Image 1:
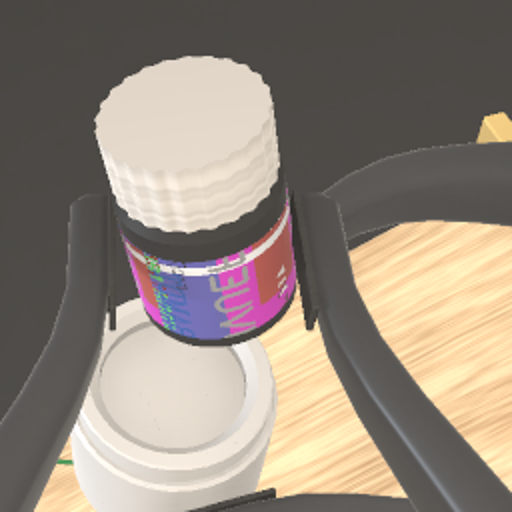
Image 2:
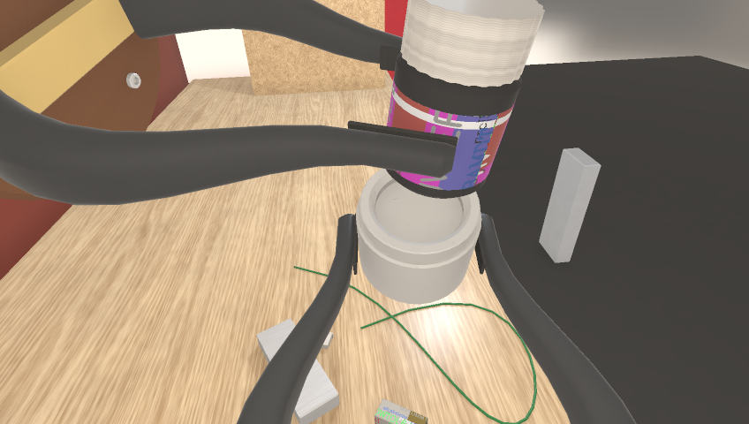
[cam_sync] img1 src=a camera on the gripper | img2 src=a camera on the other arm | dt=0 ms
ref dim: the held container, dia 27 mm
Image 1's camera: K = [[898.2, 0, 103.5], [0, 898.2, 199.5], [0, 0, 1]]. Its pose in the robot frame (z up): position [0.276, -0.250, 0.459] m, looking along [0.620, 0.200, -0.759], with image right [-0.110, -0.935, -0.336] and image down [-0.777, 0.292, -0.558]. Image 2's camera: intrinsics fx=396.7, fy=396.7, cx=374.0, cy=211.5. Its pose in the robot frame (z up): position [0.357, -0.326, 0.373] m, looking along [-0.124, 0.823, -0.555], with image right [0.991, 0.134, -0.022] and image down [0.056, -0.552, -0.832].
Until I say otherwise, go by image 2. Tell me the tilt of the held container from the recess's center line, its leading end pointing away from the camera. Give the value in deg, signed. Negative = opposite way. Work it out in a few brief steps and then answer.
If it were straight, the held container would be seen about 43° from end-on
It's seen about 55° from end-on
Its rear end leans 55 - 43 = 12° farther from the camera, so its leading end points closer to the camera
Answer: -12

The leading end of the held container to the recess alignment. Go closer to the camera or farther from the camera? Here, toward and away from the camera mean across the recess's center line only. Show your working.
Image 2: leading end at [433, 169], recess at [419, 201]
Image 1: leading end at [219, 290], recess at [173, 374]
Let g be the gap along the axis, d the offset away from image 2's camera, and s the offset to the right in image 2
s ≈ 2.7 mm
In image 2 it looks 8.7 mm out along the axis: 0.62 g + 0.78 d - 0.01 s = 8.7
In image 1 it looks 6.7 mm across the axis (right is positive): -0.98 d - 0.18 s = 6.7
Solving: g = 23.3 mm, d = -7.3 mm
Answer: Farther

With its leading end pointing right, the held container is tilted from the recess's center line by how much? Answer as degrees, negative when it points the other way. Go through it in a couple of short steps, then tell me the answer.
Leading end at [433, 169]
30 mm back along its center line: [462, 54]
If it were straight, that would be at [447, 66]
The difference has a component of 13.8 px right
At about 4.95 px/mm, that's 13.8 / 4.95 = 2.8 mm
Its rear end leans asin(2.8 / 30) = 5° that way, so its leading end points left
Answer: -5

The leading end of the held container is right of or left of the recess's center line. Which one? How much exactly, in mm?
Right, 2.7 mm
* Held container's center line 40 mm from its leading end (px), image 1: [182, 115]
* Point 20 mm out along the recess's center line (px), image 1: [178, 316]
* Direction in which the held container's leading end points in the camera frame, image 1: [0.22, 0.70, 0.68]
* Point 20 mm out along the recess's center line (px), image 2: [424, 157]
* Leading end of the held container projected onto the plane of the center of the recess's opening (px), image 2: [425, 221]
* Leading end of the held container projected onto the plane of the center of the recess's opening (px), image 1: [209, 359]
